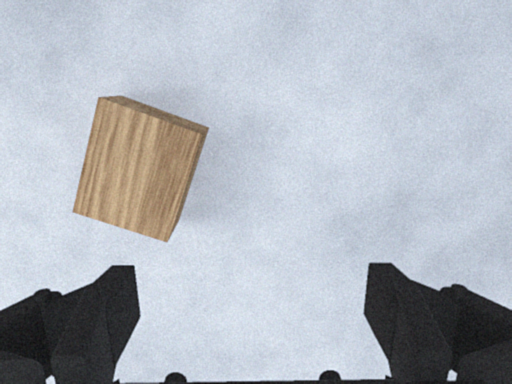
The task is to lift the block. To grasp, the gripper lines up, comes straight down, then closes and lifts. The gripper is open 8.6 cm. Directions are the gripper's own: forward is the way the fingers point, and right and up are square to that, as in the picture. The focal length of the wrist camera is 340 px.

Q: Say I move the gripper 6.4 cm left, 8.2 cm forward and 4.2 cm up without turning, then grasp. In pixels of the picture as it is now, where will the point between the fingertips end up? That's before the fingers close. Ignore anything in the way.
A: [139, 145]

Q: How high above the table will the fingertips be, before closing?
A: 2.1 cm

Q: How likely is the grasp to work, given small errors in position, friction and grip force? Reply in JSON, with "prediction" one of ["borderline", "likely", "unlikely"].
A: {"prediction": "likely"}

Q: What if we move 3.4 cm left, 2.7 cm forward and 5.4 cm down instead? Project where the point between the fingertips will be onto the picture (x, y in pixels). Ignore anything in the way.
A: [183, 354]

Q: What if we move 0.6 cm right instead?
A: [269, 290]
